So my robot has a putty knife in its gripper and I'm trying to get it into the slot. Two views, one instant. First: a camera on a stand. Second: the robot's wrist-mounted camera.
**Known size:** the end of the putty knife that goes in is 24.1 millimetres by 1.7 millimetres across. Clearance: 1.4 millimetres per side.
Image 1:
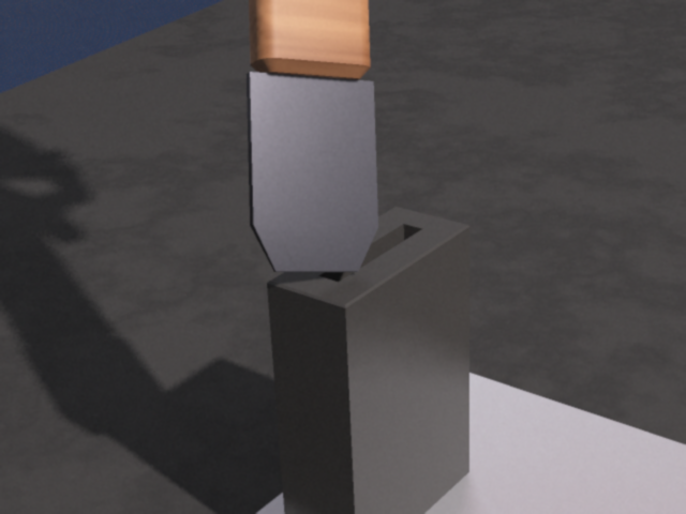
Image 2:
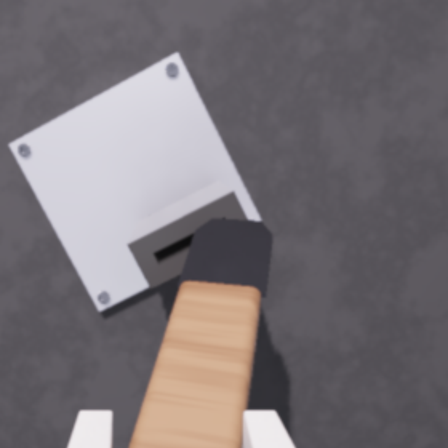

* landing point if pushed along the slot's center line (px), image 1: (317, 284)
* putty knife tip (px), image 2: (236, 220)
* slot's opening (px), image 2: (191, 241)

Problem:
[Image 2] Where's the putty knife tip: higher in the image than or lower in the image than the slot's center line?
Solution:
higher

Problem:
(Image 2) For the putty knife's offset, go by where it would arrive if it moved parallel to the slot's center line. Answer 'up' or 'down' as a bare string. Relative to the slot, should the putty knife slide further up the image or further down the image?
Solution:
down
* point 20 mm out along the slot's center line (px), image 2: (193, 252)

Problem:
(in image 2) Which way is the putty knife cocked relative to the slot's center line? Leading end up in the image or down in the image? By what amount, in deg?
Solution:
27° up

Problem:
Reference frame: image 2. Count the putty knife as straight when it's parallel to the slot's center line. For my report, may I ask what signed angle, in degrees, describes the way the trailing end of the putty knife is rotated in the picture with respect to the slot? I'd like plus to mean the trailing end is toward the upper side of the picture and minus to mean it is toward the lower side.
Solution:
-27°
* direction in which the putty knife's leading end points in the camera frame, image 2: [0.26, -0.56, 0.78]

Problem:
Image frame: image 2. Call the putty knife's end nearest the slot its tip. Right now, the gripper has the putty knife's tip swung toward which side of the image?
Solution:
Right

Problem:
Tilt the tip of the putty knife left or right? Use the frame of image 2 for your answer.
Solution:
Left
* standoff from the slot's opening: 3 mm
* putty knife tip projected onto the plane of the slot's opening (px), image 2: (235, 219)
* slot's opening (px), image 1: (372, 251)
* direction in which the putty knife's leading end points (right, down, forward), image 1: [0.03, 1.00, -0.08]
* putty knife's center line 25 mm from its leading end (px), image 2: (225, 268)
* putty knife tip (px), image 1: (316, 271)

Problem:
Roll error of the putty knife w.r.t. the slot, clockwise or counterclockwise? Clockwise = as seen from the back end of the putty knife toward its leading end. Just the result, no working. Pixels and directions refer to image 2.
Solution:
clockwise

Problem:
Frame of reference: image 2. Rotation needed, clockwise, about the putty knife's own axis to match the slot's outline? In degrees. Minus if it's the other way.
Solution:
-26
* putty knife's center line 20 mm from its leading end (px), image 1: (313, 158)

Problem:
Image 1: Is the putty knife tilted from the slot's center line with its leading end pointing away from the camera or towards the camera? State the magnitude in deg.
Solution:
30° towards

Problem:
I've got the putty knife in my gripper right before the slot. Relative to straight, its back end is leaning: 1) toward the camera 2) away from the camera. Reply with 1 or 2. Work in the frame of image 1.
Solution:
2

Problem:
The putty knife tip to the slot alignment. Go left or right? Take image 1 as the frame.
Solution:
right

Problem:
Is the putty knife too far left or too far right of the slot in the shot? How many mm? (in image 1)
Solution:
Left, 10 mm

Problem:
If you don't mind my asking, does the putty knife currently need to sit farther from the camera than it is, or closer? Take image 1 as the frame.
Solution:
farther

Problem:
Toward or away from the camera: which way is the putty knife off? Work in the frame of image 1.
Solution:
Toward the camera
